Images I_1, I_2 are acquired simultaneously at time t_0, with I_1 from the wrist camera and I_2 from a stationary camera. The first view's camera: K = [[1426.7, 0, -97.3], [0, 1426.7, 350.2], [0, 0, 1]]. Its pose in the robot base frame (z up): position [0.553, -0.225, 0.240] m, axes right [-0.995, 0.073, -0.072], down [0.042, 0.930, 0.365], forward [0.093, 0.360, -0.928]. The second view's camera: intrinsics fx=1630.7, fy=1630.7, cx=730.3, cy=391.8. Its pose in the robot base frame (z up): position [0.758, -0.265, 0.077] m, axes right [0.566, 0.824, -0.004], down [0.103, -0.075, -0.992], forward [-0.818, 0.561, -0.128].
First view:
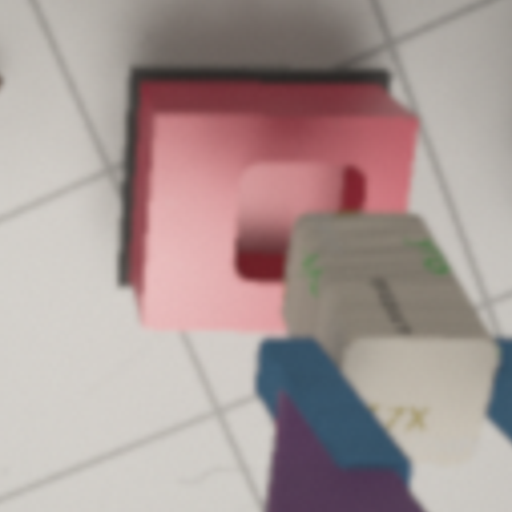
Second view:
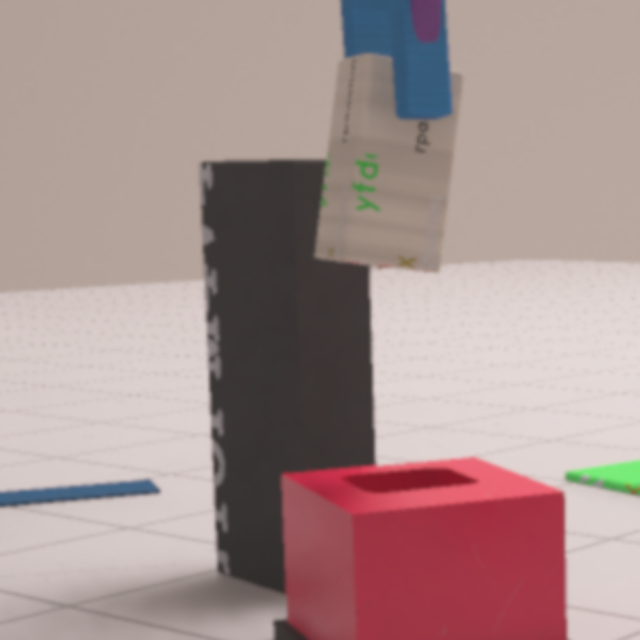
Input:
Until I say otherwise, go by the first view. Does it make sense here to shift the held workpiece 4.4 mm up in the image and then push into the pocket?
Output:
Not yet. That move goes the wrong way. Tilt the held workpiece's tail end 9 degrees up in the image, pivoting on its tip. Shift the held workpiece 4.4 mm down in the image. Then guide it straight in.
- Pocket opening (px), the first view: (299, 224)
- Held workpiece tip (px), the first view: (350, 269)
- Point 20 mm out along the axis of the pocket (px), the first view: (326, 266)
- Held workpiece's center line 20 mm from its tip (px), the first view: (387, 349)
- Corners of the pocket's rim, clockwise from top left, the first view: (241, 162), (370, 165), (355, 285), (230, 282)
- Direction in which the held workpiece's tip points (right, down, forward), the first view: [0.06, -0.51, 0.86]
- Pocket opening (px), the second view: (409, 479)
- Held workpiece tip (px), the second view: (376, 265)
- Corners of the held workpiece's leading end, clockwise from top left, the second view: (311, 257), (342, 260), (443, 274), (408, 270)
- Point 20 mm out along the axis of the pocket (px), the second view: (405, 357)
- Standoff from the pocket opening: 34.8 mm
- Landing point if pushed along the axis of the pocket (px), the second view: (383, 482)
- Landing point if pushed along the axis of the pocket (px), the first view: (299, 196)
